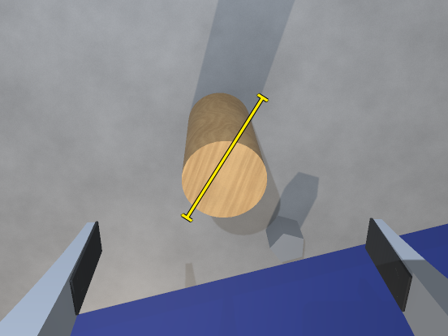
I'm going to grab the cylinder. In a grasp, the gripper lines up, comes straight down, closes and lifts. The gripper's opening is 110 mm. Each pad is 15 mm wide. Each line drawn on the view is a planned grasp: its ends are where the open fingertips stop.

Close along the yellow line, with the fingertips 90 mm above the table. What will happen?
It's held firmly, and lifts cleanly.
